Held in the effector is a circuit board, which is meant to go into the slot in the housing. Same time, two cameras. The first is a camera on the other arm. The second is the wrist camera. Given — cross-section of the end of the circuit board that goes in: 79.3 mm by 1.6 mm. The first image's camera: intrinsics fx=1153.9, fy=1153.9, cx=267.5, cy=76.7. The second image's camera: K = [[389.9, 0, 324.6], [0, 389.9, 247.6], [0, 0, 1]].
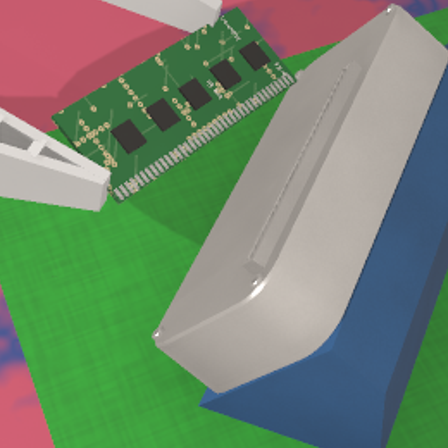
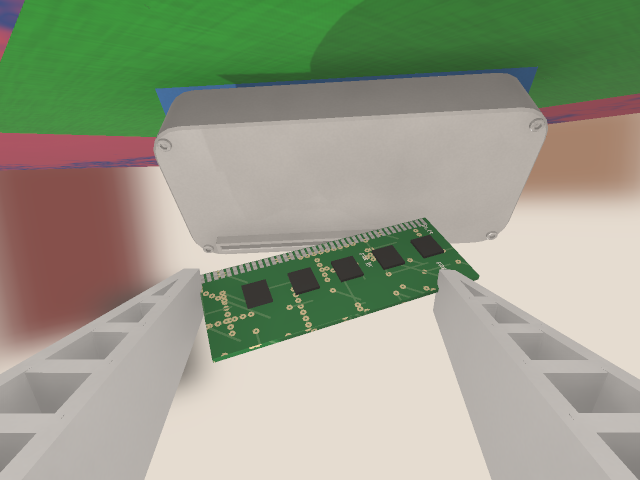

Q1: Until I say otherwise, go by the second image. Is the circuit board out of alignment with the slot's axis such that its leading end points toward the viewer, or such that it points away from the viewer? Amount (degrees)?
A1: 8° away
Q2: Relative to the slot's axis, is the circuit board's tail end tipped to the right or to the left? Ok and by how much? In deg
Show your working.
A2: Leading end at (319, 245)
30 mm back along its center line: (356, 312)
If it were straight, that would be at (321, 326)
The difference has a component of 35.8 px to the right
At about 3.59 px/mm, that's 35.8 / 3.59 = 10.0 mm
Its tail end leans asin(10.0 / 30) = 19° that way, so its leading end points to the left
Final answer: 19° right
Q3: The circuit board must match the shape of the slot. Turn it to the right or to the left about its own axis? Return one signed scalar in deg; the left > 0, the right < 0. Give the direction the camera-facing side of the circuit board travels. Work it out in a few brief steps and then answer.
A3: Across its leading end, its midline runs from (203, 275) to (420, 219)
Matched to the slot, that would run from (205, 280) to (421, 214)
So it's rolled about 4° to the right
Final answer: 4
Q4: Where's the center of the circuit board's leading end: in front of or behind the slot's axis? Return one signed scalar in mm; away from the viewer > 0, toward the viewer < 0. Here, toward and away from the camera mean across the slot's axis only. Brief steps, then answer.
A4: The second image: leading end at (319, 245), slot at (320, 243)
The first image: leading end at (214, 138), slot at (301, 154)
Let g be the gap along the axis, d the offset away from the second image's camera, and s the offset to the right in the second image
s ≈ -0.1 mm
In the second image it looks 0.7 mm out along the axis: 0.75 g + 0.66 d = 0.7
In the first image it looks 22.8 mm out along the axis: 0.96 g - 0.21 d + 0.17 s = 22.8
Solving: g = 19.2 mm, d = -20.8 mm
Final answer: -20.8
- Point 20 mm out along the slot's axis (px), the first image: (250, 110)
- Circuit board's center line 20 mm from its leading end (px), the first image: (173, 86)
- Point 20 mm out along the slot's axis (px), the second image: (320, 284)
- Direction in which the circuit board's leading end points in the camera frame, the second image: [-0.35, -0.62, 0.70]
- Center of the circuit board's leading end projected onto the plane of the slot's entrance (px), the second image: (319, 205)
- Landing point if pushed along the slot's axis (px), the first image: (262, 178)
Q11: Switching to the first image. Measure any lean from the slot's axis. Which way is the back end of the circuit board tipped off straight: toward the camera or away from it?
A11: The back end is tipped away from the camera.
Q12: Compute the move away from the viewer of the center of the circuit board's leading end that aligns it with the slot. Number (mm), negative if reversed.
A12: -16.4
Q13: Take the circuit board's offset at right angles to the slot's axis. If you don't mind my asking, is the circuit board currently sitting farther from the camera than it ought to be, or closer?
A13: farther
